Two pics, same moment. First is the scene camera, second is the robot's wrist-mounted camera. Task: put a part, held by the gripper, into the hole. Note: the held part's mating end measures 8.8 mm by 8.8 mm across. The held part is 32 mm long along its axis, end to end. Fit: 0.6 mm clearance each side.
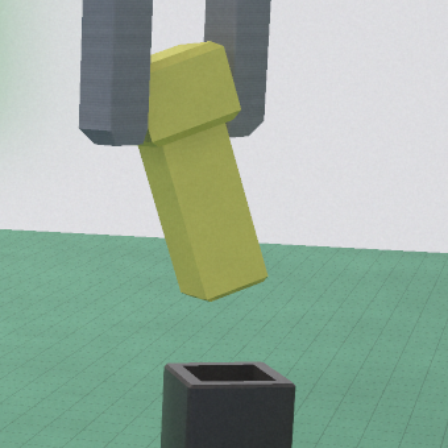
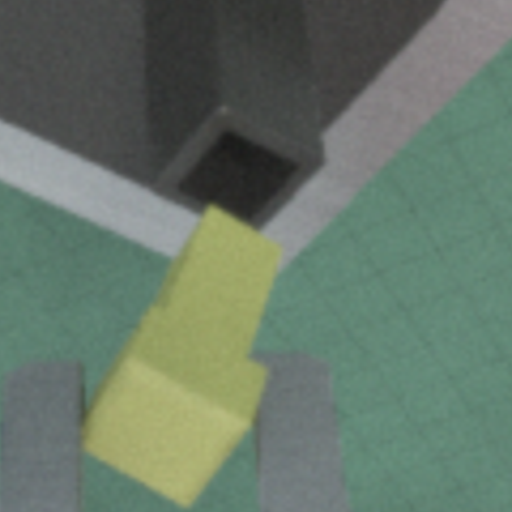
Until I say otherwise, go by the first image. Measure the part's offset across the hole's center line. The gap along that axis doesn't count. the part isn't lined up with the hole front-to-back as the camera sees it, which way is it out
forward, toward the camera

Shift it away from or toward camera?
Away

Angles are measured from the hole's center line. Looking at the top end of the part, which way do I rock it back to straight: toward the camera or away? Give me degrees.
Away from the camera, 5°

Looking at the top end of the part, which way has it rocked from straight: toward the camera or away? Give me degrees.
Toward the camera, 5°

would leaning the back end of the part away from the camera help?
yes

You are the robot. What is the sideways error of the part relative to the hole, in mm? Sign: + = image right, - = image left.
-1.0 mm

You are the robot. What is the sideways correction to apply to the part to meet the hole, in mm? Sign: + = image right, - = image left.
+1.0 mm

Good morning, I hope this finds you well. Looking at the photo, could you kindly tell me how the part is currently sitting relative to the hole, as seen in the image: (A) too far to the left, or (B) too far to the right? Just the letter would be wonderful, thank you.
A

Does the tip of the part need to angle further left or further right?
Further left

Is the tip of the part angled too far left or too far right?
Too far right
